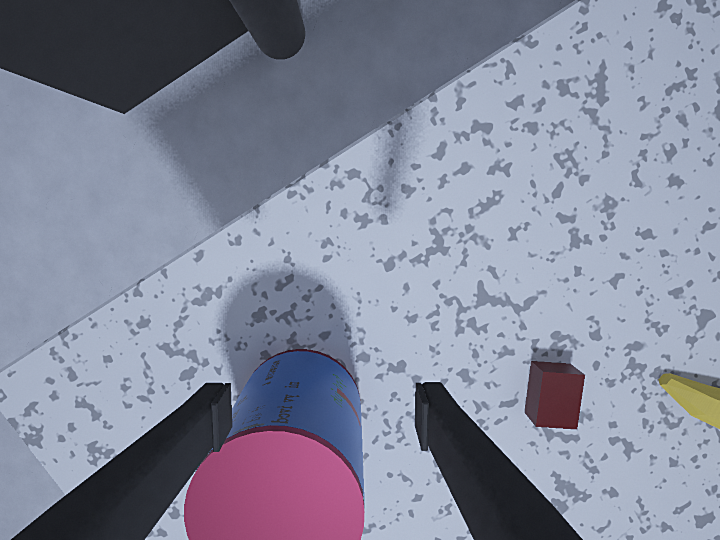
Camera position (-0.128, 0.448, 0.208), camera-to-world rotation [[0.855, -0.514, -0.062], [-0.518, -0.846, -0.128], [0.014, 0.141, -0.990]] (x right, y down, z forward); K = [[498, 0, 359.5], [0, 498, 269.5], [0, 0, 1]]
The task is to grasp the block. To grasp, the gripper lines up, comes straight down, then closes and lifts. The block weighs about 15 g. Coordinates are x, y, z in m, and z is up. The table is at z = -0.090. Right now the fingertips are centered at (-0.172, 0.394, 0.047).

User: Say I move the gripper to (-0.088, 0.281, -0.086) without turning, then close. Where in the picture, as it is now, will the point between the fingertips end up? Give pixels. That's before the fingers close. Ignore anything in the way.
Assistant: (547, 397)

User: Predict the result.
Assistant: It's held firmly, and lifts cleanly.
